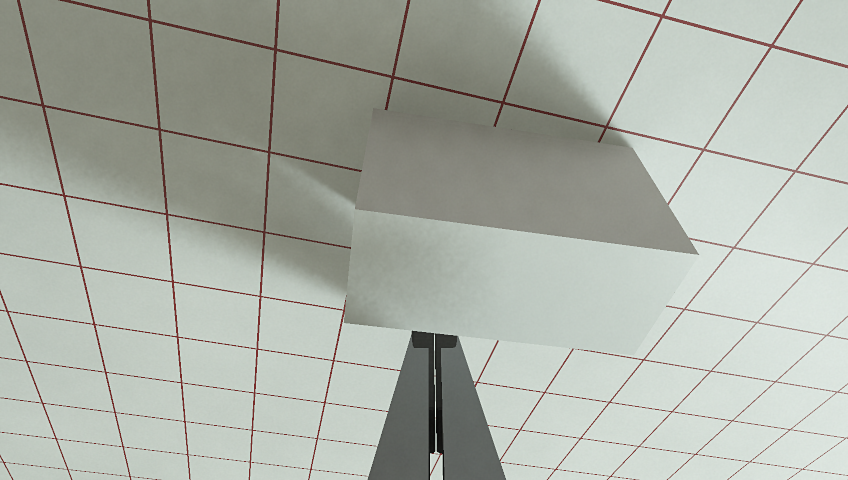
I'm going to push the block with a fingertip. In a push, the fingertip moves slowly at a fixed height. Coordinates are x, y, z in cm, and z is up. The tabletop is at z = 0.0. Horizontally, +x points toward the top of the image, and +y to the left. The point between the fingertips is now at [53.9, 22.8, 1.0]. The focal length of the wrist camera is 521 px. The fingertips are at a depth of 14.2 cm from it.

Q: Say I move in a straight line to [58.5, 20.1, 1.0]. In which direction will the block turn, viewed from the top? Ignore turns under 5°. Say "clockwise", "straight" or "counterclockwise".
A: counterclockwise

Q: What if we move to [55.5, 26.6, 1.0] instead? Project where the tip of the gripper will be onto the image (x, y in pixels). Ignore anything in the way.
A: [286, 298]

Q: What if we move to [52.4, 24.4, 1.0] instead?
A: [380, 372]

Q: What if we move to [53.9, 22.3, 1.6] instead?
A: [454, 356]
